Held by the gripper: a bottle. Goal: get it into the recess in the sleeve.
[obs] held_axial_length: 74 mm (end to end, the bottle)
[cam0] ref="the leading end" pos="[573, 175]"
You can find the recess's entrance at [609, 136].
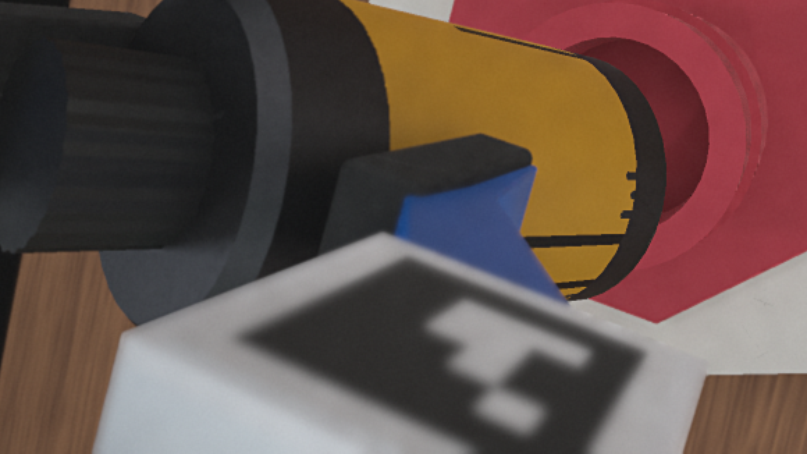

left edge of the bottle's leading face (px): [497, 173]
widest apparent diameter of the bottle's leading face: 215 px
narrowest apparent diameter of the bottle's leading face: 164 px
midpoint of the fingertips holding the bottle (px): [292, 161]
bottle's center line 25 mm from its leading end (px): [452, 168]
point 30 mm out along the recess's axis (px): [566, 153]
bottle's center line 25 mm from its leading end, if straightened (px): [519, 202]
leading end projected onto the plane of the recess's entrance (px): [615, 154]
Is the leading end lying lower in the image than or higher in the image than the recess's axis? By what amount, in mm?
3 mm lower
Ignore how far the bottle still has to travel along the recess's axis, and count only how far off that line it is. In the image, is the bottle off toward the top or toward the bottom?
Bottom
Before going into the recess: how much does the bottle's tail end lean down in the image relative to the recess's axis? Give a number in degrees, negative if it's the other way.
-8
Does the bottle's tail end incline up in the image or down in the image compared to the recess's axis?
up
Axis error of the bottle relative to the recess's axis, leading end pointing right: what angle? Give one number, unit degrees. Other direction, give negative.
24
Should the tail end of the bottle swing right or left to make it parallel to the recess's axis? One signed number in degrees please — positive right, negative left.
24
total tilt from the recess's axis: 26°
